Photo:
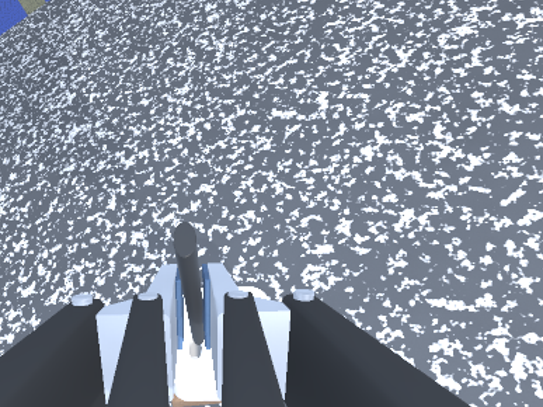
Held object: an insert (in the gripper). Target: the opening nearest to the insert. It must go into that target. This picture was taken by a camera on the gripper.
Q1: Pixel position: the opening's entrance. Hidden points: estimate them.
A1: [195, 347]

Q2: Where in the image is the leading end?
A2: [198, 332]

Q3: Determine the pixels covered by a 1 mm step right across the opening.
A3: 2.0

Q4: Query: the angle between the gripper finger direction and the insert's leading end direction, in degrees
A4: 45.3

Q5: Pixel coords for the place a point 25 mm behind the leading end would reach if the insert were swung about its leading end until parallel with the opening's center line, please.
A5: [198, 307]

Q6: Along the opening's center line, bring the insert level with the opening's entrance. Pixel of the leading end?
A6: [198, 350]

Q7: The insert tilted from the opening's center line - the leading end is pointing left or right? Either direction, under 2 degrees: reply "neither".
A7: Right

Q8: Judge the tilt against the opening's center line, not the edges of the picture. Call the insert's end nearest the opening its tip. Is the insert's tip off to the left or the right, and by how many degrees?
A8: The right, 3.4°

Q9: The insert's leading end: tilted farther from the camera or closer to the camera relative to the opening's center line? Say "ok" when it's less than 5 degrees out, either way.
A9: ok

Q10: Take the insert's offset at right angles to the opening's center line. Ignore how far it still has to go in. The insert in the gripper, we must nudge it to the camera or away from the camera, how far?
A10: Away from the camera, 1.5 mm.

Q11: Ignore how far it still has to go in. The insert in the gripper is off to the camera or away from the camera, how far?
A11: To the camera, 1.5 mm.

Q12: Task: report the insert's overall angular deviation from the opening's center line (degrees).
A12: 3.4
